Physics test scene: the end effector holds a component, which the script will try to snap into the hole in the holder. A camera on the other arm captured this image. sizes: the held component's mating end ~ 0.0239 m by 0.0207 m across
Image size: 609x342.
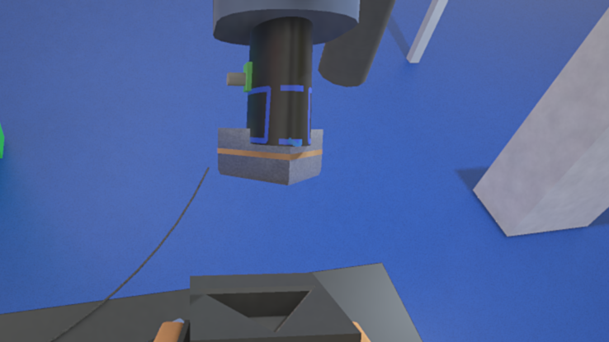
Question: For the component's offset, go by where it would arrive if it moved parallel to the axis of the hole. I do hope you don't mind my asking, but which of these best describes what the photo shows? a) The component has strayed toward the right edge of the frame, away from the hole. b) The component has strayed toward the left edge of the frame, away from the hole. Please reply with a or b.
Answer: a
